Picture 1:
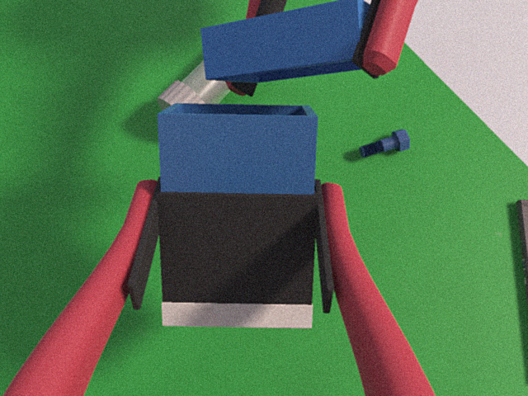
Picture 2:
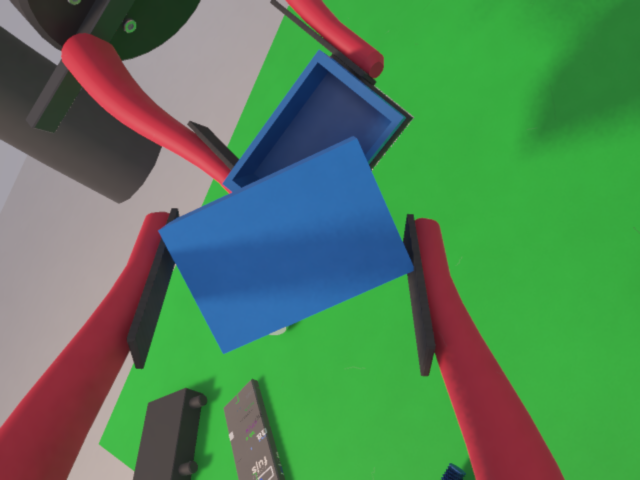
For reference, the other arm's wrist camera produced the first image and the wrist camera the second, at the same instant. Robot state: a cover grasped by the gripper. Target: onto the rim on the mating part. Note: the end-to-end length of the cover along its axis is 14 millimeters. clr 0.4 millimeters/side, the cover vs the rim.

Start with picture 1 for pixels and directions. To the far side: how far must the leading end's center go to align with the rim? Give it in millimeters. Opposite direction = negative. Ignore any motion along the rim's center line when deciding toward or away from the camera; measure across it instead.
-9.7

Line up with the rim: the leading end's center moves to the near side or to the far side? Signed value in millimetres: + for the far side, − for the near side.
-9.7

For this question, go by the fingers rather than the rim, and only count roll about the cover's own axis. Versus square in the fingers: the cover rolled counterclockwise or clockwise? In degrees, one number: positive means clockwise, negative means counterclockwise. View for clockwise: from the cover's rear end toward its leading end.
-26

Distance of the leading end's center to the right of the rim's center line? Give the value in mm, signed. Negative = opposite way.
+16.2

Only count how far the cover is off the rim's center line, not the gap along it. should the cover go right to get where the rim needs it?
no

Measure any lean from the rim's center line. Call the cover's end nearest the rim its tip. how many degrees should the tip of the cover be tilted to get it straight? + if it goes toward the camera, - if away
-8°

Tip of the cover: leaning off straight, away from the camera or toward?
Toward

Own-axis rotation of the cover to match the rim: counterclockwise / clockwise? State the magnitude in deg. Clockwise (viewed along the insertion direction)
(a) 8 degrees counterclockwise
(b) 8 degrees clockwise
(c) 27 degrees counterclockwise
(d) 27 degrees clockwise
c

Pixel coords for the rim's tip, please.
x=240, y=109

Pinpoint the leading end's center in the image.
x=299, y=73

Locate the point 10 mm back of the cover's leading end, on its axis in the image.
x=297, y=36

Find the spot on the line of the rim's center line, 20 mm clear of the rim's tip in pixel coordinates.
x=240, y=30

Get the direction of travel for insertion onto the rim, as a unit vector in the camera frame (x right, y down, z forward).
[-0.02, 0.95, 0.30]

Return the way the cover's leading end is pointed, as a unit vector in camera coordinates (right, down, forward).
[0.08, 0.98, 0.16]

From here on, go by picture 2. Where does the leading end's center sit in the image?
x=290, y=236

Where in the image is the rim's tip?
x=309, y=151

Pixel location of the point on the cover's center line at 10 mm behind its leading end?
x=288, y=246

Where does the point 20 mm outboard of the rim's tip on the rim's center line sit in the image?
x=290, y=156

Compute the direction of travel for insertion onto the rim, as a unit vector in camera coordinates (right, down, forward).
[0.17, -0.20, 0.97]

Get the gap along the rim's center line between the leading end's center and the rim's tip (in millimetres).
9.3 mm

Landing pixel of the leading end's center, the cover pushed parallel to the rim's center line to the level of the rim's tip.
x=299, y=229

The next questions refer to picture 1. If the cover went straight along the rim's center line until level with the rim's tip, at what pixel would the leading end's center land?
x=298, y=106

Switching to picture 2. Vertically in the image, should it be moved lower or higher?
Higher

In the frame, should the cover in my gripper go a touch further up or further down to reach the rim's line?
up
